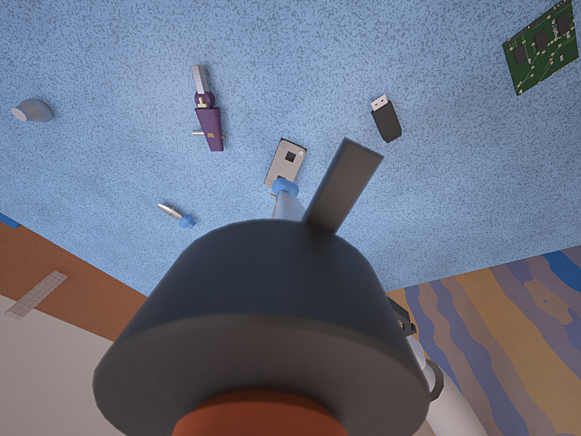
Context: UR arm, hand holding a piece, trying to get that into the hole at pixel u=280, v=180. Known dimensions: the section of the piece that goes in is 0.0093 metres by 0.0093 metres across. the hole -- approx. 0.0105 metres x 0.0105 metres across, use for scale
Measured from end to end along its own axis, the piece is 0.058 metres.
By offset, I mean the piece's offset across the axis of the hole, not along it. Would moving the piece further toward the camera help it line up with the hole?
No
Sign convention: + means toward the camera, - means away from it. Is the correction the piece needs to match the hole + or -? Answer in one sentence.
The correction is -.
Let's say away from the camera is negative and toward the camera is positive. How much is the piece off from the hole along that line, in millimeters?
+15 mm
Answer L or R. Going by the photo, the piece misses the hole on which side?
R
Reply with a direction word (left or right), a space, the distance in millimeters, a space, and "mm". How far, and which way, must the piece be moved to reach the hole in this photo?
left 7 mm
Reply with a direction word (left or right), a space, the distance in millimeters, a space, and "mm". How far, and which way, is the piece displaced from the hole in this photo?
right 7 mm
